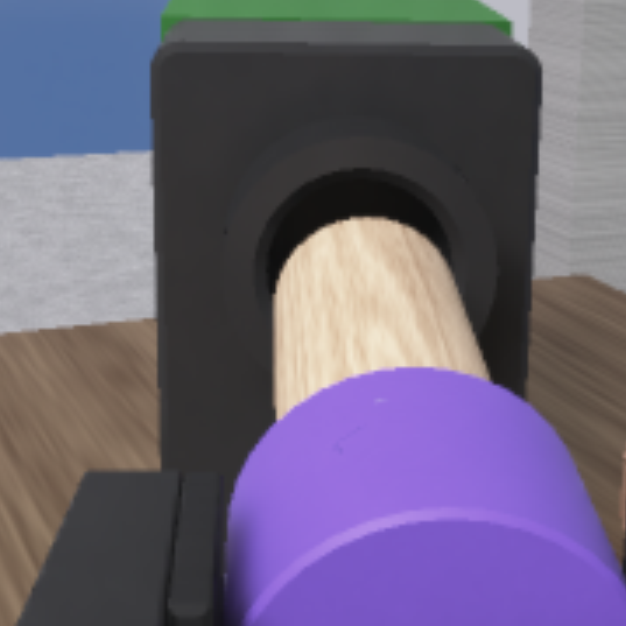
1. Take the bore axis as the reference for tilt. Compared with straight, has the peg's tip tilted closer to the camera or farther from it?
Closer to the camera.
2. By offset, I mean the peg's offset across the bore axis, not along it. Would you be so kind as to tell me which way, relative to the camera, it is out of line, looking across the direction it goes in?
Away from the camera
